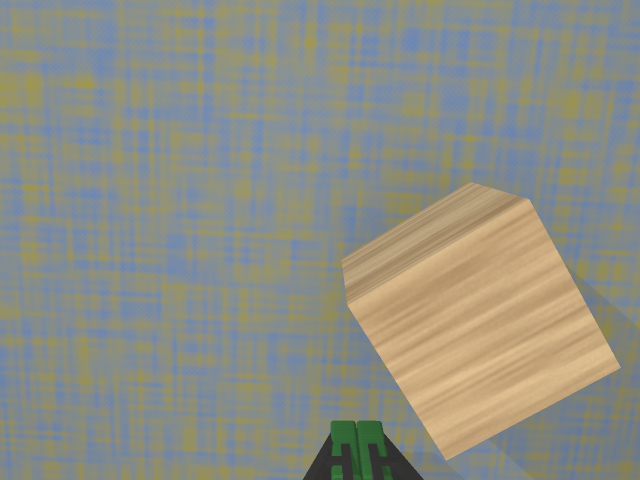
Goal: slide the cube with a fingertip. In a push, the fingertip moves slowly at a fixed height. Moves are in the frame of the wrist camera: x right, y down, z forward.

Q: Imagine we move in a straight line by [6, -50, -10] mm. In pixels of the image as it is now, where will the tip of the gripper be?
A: [378, 269]

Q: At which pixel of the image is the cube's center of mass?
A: [459, 304]

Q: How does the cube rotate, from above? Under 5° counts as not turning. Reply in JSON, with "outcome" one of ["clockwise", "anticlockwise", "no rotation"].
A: {"outcome": "clockwise"}
